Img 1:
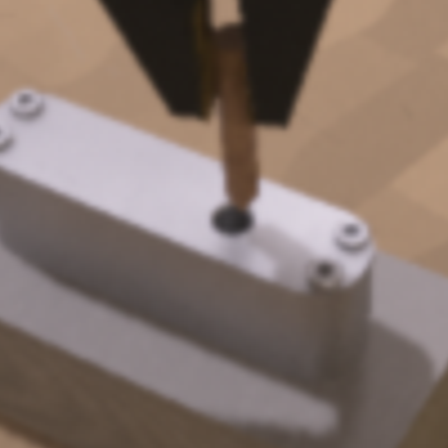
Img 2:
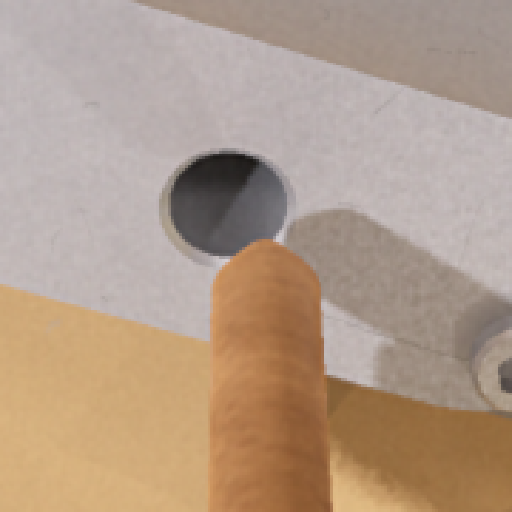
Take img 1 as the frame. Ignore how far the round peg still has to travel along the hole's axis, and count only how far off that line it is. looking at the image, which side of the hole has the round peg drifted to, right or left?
right

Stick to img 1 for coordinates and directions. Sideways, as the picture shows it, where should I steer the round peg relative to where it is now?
Further left

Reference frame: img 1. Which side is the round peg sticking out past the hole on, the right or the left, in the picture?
right

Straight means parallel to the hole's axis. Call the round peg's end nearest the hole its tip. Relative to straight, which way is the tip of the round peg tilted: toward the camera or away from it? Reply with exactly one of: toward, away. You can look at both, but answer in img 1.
away

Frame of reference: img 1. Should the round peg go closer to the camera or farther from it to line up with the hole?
Farther

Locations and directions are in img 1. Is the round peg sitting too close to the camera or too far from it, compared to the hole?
Too close

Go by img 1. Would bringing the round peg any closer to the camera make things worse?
Yes
